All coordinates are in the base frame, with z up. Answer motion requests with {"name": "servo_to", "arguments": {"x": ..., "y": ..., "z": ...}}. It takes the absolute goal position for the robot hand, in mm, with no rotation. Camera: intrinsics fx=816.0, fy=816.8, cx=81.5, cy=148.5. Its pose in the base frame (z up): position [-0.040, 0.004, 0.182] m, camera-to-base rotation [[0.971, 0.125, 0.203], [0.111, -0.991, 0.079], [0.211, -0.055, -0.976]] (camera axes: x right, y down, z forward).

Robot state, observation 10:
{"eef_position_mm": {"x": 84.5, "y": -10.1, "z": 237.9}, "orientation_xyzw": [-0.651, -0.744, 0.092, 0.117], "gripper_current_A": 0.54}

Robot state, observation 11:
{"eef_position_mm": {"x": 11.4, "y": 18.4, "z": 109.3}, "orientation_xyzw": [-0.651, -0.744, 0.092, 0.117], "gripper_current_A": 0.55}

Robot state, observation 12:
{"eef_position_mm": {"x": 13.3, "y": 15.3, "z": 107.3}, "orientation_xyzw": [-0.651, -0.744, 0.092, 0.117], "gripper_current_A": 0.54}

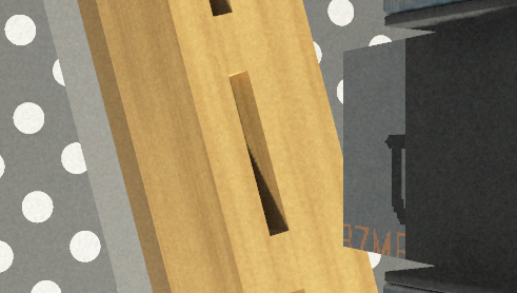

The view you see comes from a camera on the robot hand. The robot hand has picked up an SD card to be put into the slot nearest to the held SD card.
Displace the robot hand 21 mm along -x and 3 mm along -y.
{"name": "servo_to", "arguments": {"x": -7.7, "y": 12.3, "z": 107.3}}
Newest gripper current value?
0.54 A
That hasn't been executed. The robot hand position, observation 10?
{"x": 84.5, "y": -10.1, "z": 237.9}
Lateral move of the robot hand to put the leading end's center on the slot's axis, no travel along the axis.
{"name": "servo_to", "arguments": {"x": 11.7, "y": 15.8, "z": 107.3}}
